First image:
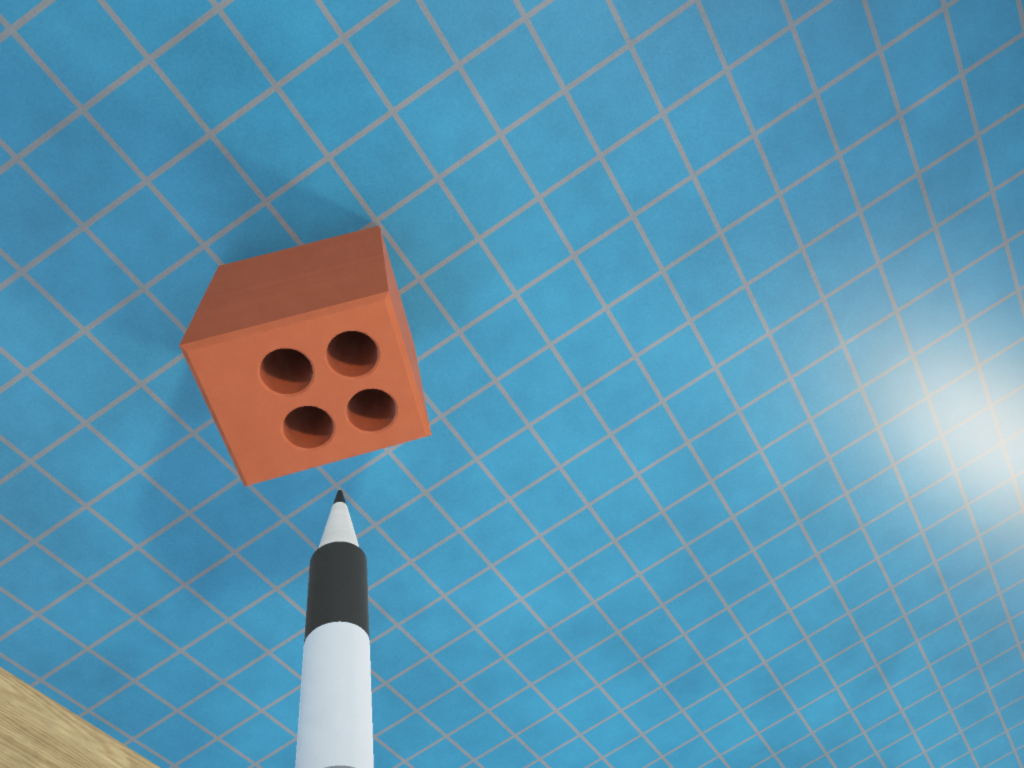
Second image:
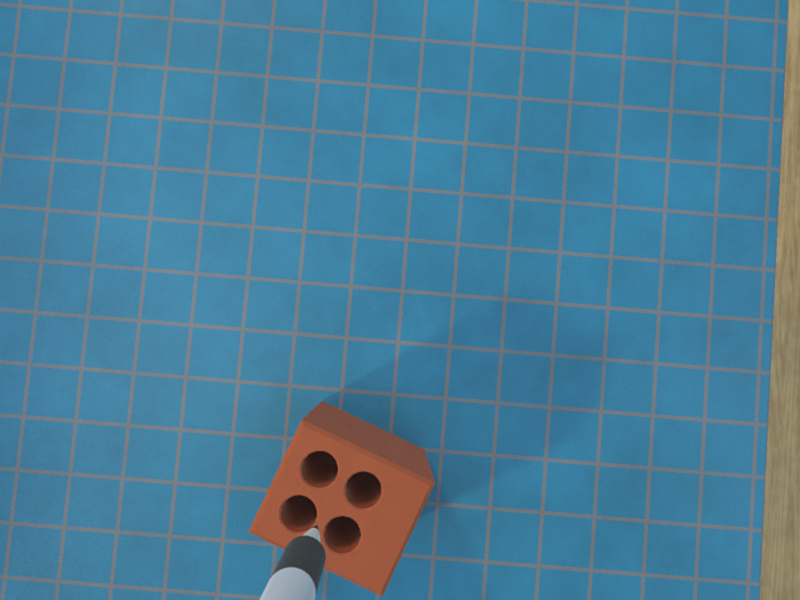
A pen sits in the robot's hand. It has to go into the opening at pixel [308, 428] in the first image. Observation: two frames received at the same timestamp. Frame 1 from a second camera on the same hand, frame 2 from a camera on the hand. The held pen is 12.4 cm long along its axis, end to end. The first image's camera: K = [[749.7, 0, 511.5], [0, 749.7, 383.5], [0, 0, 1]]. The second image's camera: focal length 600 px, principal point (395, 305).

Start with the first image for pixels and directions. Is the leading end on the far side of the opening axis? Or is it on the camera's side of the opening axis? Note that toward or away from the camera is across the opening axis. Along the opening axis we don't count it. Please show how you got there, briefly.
The first image: leading end at (339, 491), opening at (308, 428)
The second image: leading end at (316, 527), opening at (363, 490)
Let g be the gap along the axis, d the offset away from the first image's camera, and s the offset to the right in the first image
s ≈ 8.4 mm
In the first image it looks 13.4 mm out along the axis: 0.5 g + 0.87 d - 0.03 s = 13.4
In the second image it looks 12.3 mm out along the axis: 0.25 g - 0.78 d - 0.57 s = 12.3
Solving: g = 42.0 mm, d = -8.4 mm
So: Camera's side
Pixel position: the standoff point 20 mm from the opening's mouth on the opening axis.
(304, 468)
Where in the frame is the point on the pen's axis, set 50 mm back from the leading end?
(336, 666)
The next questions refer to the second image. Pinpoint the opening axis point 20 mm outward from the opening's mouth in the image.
(360, 505)
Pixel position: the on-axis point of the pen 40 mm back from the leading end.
(294, 582)
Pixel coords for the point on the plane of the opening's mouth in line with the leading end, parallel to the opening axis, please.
(330, 490)
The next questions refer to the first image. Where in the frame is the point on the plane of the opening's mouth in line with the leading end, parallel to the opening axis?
(341, 402)
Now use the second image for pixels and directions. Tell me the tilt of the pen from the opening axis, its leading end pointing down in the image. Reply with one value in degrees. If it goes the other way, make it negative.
0
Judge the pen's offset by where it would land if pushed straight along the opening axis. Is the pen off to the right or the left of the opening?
It's off to the left.
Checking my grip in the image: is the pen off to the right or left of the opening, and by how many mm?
Left, 11.9 mm
